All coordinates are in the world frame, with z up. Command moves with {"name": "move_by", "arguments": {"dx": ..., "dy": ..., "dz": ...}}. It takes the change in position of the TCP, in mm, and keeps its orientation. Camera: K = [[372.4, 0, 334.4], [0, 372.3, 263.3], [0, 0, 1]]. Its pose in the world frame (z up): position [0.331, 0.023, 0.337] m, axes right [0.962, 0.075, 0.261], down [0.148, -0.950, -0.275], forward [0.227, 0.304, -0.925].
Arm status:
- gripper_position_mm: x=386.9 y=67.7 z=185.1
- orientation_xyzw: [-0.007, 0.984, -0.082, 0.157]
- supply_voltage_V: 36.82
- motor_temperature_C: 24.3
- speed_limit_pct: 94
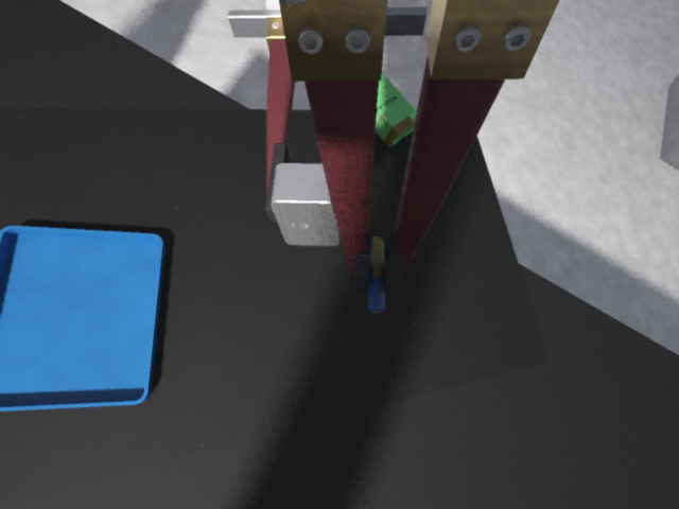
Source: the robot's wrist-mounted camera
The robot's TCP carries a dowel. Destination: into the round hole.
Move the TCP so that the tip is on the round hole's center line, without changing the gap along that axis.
{"name": "move_by", "arguments": {"dx": -34.8, "dy": 0.0, "dz": 0.2}}
